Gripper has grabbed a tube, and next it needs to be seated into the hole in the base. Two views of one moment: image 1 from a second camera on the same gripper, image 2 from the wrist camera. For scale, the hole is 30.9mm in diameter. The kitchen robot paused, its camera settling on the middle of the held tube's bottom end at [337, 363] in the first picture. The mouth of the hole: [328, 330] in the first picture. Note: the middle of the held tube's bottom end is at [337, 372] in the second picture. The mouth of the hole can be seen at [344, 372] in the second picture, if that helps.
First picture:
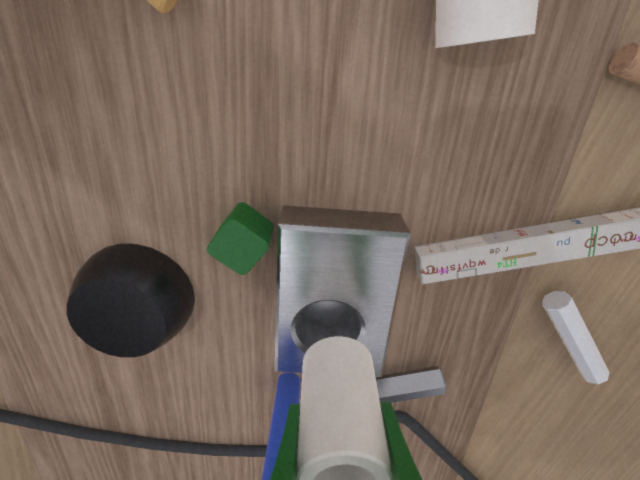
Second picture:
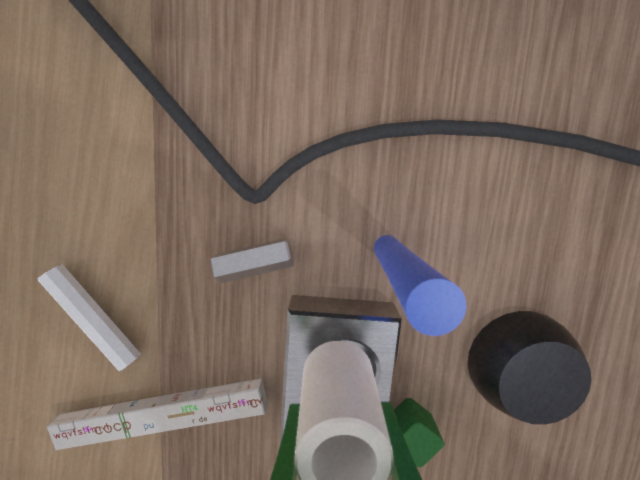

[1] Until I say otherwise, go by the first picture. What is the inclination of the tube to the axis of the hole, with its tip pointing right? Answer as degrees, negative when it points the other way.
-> 0
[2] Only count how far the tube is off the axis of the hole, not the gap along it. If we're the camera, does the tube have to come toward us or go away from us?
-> toward us
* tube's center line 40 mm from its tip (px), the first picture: [342, 450]
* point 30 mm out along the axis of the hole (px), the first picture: [329, 381]
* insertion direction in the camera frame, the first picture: [0.00, -0.44, 0.90]
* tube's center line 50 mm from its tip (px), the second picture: [343, 461]
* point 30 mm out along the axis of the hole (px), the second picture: [349, 412]
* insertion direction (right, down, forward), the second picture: [0.01, -0.19, 0.98]
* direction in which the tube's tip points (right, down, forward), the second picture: [0.01, -0.19, 0.98]
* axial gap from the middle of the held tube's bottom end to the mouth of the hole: 13.0 mm
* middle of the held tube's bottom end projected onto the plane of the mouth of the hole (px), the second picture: [336, 357]
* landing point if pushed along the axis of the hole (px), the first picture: [336, 343]
